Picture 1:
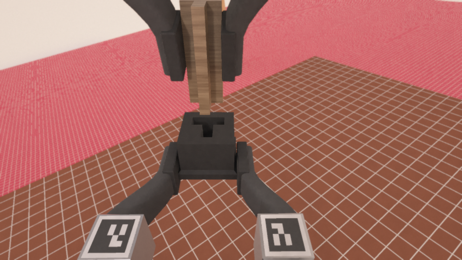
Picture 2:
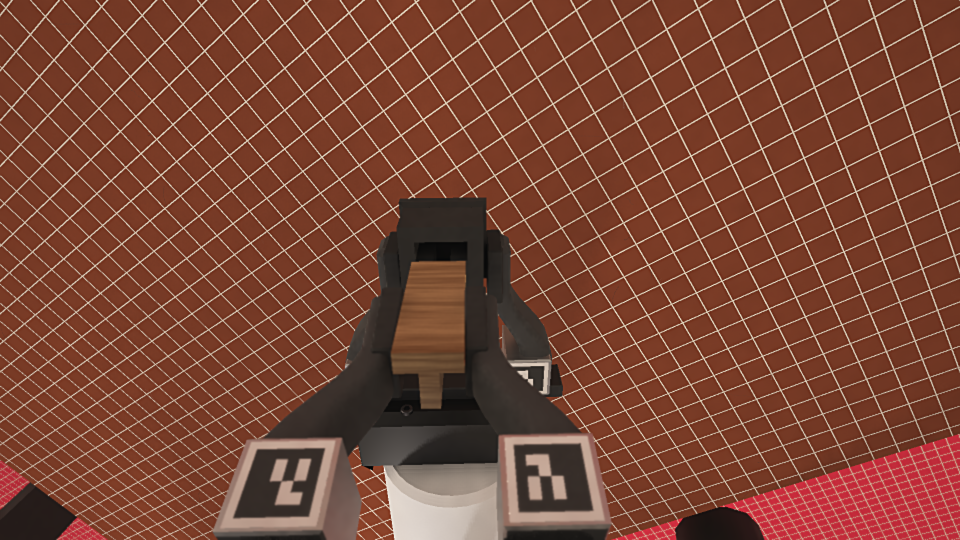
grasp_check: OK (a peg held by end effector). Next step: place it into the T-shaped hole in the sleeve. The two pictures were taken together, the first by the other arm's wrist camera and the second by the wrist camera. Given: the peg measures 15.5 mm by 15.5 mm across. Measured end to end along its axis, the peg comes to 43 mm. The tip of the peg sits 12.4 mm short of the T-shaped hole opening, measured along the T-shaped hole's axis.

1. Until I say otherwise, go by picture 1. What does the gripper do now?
It's lined up and straight, so slide it straight in.
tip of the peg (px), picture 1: [206, 105]
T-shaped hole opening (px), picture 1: [207, 126]
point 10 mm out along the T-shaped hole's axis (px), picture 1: [206, 109]
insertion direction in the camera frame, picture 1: [-0.01, 0.79, 0.61]
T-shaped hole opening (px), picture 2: [441, 265]
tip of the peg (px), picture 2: [439, 284]
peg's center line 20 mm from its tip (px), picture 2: [435, 322]
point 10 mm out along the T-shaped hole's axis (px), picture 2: [440, 281]
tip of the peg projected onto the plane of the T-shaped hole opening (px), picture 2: [441, 265]
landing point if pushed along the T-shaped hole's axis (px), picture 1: [207, 126]
